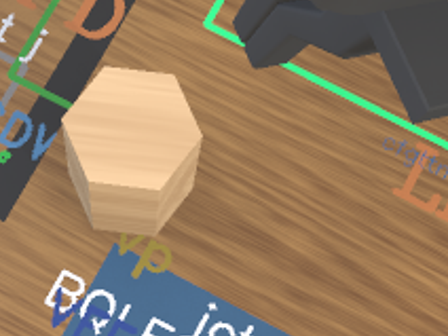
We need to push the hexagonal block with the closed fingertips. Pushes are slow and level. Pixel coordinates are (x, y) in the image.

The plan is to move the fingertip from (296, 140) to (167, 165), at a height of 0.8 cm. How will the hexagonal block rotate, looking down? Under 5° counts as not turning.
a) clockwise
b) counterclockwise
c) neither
c
